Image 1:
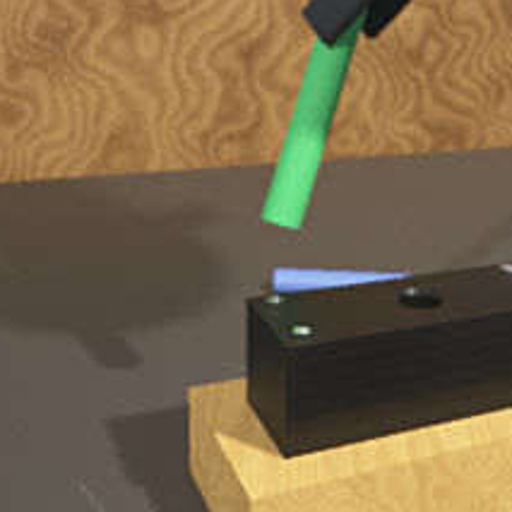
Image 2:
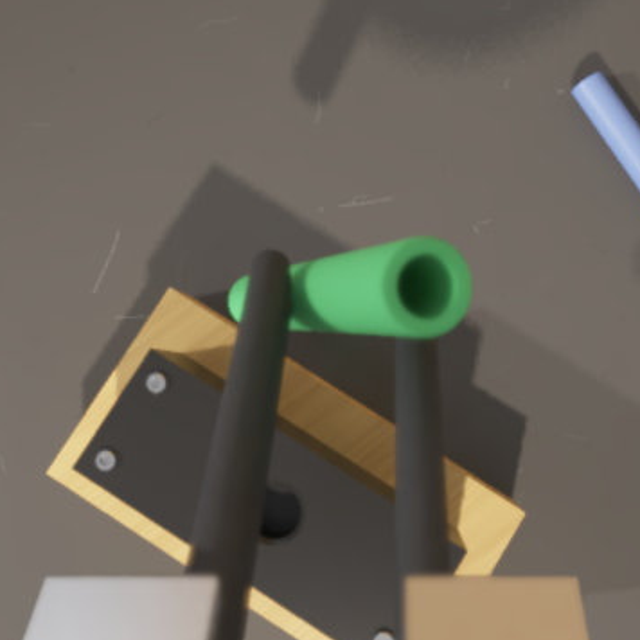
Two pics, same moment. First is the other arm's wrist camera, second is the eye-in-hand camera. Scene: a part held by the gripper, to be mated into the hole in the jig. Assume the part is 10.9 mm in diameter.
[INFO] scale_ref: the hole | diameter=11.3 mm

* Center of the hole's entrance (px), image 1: (419, 298)
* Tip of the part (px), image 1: (280, 222)
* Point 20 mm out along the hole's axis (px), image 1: (424, 227)
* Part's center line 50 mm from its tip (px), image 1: (333, 49)
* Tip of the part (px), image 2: (255, 300)
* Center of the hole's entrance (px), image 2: (274, 513)
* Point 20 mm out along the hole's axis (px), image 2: (260, 528)
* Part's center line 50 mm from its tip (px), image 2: (318, 295)
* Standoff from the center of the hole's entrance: 11.9 mm
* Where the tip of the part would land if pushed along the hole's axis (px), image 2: (263, 305)
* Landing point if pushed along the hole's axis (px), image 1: (279, 262)
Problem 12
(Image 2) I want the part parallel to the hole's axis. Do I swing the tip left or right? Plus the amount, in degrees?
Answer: Right, 20°
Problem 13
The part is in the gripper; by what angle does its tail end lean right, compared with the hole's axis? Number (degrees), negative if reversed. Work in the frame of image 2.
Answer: 20
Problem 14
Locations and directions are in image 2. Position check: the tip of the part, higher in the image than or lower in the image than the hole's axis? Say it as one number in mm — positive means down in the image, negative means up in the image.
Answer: -44.2
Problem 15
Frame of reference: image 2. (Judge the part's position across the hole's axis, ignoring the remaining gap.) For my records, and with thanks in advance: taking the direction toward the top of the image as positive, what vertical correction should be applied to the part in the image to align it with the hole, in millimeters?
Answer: -44.2 mm
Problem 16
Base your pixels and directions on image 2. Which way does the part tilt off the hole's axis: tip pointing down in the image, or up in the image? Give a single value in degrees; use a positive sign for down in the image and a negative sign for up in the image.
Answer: -4
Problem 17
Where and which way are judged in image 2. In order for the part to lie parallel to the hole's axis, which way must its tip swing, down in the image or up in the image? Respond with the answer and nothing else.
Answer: Down
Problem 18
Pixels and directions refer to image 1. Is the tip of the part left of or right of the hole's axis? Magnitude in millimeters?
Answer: Left, 38.3 mm
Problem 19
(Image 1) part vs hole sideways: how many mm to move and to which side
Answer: 38.3 mm, right
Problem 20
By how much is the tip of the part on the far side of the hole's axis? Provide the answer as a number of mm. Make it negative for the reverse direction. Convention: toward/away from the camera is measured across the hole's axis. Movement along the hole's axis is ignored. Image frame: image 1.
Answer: 22.3
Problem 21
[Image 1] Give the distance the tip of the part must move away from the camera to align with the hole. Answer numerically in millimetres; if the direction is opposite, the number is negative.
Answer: -22.3
